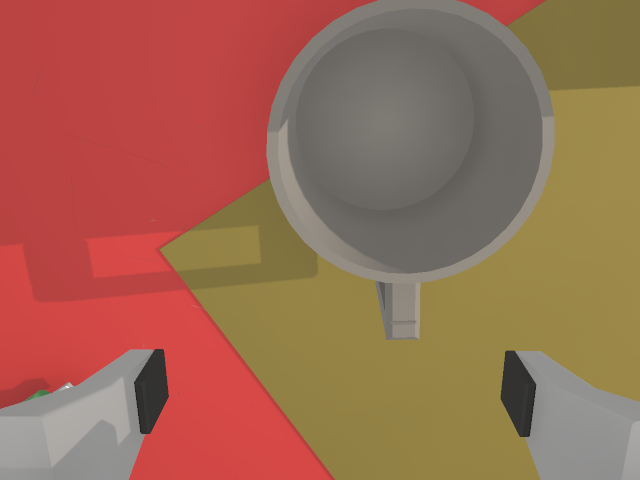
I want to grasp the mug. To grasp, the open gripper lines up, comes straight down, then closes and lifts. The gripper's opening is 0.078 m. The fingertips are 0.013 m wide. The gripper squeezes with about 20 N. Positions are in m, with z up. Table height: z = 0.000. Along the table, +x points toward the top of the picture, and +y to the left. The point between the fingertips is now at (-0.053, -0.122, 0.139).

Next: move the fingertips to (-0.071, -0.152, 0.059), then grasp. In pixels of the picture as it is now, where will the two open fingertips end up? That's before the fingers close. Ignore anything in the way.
(309, 301) and (515, 301)

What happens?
It's held firmly, and lifts cleanly.
